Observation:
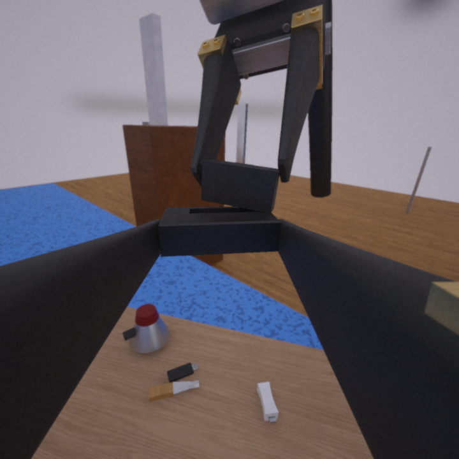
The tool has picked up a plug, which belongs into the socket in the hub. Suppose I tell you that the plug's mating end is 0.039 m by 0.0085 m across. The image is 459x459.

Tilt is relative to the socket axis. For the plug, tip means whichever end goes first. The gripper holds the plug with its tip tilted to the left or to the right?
The tip is tilted to the left.
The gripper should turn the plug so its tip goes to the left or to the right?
So the tip goes to the right.
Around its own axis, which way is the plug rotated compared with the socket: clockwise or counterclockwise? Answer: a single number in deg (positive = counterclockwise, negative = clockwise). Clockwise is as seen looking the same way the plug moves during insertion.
-27.2
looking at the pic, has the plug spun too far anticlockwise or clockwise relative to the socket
clockwise
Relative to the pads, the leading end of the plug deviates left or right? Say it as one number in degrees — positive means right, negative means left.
-12.8
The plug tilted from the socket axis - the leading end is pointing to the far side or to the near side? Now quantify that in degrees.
3.9 degrees to the far side
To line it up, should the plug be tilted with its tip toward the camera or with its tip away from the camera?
Tilt it 3.9° with its tip toward the camera.
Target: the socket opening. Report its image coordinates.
(226, 210)
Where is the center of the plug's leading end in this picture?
(236, 204)
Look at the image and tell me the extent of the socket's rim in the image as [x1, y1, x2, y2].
[189, 207, 264, 213]
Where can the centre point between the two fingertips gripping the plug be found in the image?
(238, 177)
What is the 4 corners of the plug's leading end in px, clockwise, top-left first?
(201, 200), (207, 196), (273, 209), (270, 214)
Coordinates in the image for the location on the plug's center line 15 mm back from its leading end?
(239, 177)
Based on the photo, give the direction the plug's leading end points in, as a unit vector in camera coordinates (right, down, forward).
[-0.08, 0.91, 0.41]
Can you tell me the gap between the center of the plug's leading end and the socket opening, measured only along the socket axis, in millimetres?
2.8
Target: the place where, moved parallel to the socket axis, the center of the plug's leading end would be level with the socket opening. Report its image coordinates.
(236, 209)
